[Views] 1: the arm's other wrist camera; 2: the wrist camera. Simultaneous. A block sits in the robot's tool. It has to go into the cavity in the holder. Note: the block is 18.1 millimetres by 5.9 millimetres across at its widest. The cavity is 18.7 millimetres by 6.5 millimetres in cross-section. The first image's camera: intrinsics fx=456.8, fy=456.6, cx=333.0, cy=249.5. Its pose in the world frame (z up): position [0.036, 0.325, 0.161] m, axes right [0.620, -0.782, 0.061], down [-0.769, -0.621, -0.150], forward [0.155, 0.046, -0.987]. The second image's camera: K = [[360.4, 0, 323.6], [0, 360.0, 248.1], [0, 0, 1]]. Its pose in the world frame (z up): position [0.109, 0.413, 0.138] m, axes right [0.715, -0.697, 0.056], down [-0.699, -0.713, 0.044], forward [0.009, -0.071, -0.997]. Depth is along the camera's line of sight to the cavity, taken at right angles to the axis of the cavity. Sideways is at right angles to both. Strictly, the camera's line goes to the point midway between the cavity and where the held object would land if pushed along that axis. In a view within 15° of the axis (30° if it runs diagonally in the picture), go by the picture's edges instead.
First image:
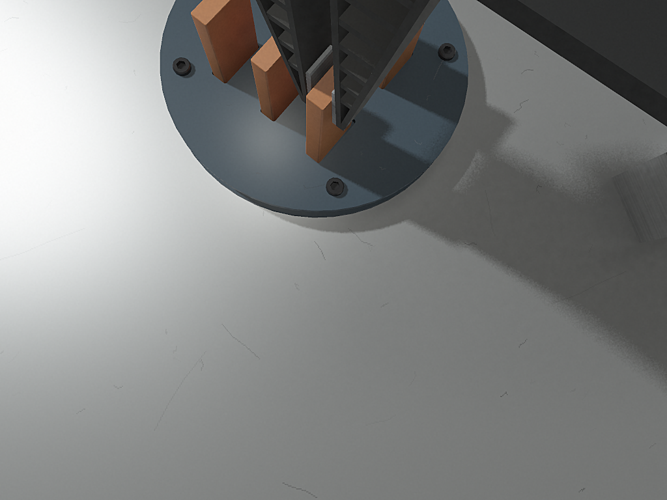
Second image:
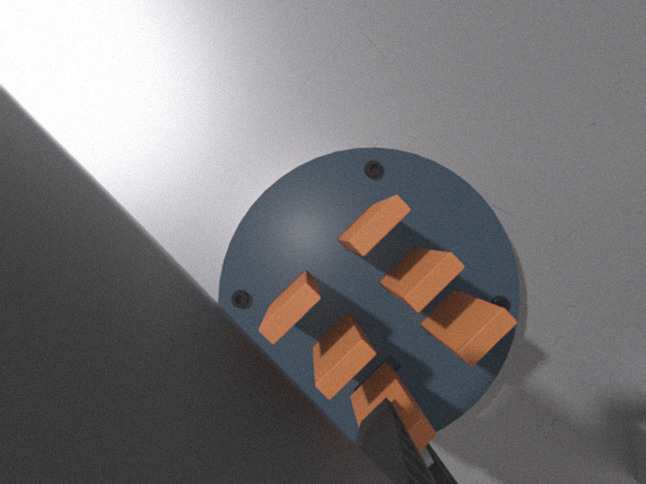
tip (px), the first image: (328, 139)
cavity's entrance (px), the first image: (332, 135)
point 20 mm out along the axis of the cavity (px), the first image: (336, 108)
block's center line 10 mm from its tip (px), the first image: (330, 126)
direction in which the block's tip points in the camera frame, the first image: [-0.06, 0.15, 0.99]
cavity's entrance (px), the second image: (377, 378)
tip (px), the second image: (373, 384)
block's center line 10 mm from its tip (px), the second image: (379, 397)
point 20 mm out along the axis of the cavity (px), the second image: (390, 404)
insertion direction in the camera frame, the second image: [-0.06, -0.04, 1.00]
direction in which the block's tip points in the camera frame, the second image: [-0.06, -0.04, 1.00]
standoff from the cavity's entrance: 1.3 mm
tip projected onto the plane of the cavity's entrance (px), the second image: (372, 383)
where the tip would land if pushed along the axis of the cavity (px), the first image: (328, 140)

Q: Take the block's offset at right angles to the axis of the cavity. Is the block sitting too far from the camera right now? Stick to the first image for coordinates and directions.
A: No

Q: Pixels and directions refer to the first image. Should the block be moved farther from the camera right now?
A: Yes

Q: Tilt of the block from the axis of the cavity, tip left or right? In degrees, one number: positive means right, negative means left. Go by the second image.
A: 0.0
